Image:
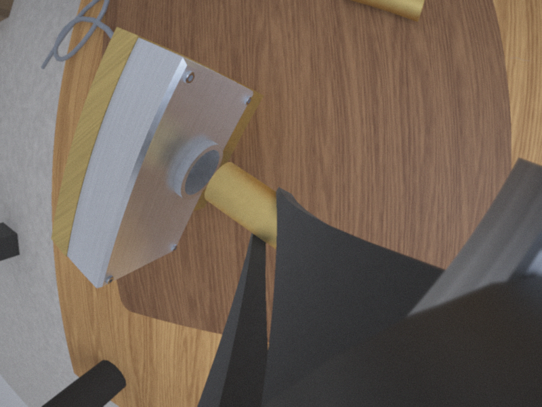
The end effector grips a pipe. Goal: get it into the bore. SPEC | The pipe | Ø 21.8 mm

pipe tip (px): (219, 181)
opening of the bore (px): (202, 172)
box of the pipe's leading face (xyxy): [204, 162, 233, 200]
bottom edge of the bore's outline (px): (188, 194)
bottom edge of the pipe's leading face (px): (206, 200)
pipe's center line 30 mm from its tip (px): (270, 216)
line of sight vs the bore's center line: 66°
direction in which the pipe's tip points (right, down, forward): [-0.82, -0.55, 0.18]
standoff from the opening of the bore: 10.7 mm
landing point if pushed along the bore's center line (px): (202, 170)
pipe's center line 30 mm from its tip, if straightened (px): (270, 216)
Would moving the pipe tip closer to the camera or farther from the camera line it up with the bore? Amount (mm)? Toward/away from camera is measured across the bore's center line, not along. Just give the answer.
farther, 1.6 mm
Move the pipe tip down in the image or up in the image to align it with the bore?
down
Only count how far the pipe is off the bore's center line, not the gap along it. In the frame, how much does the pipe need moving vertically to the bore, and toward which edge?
1.1 mm, toward the bottom edge
